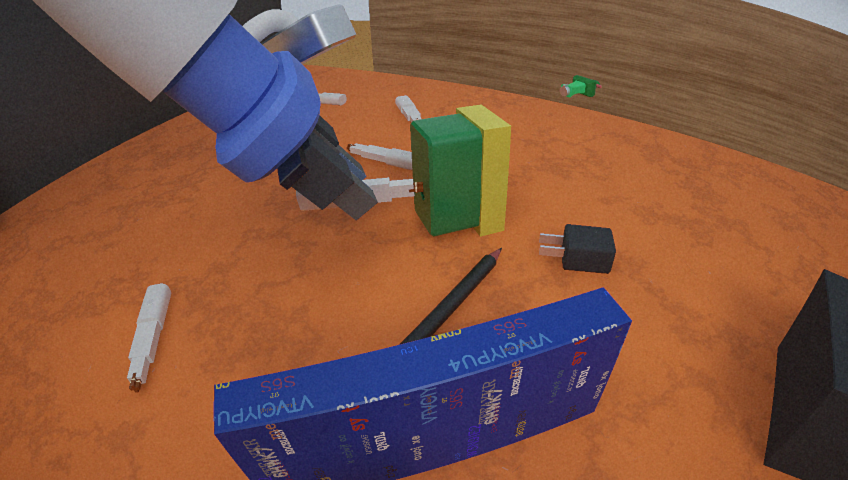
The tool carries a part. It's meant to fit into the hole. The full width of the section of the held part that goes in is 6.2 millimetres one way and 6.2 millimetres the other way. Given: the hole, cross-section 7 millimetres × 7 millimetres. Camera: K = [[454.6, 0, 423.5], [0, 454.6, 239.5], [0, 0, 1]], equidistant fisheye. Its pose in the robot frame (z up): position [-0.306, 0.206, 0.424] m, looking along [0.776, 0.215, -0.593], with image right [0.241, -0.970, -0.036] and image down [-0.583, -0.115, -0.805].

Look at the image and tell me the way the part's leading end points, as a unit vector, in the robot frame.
[0.25, -0.97, 0.05]
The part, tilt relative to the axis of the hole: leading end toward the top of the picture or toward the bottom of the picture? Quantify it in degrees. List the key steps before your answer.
Leading end at (423, 186)
50 mm back along its center line: (343, 193)
If it were straight, that would be at (343, 203)
The difference has a component of 10.3 px toward the top of the picture
At about 1.64 px/mm, that's 10.3 / 1.64 = 6.3 mm
Its back end leans asin(6.3 / 50) = 7° that way, so its leading end points toward the bottom of the picture
So: Down, 7°
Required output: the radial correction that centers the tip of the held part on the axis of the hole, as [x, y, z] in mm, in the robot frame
[5.9, 3.9, -10.4]
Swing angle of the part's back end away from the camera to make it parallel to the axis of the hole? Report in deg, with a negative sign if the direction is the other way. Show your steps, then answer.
If it were straight, the part would be seen about 74° from end-on
It's seen about 92° from end-on
Its back end leans 92 - 74 = 18° further from the camera, so its leading end points nearer to the camera
So: -18
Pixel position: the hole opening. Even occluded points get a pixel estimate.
(422, 195)
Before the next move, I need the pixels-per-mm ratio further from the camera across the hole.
0.4
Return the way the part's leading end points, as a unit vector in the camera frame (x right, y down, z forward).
[1.00, -0.08, -0.04]
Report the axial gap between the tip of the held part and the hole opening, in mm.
1.8 mm
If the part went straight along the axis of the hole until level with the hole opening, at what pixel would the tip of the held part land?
(425, 186)
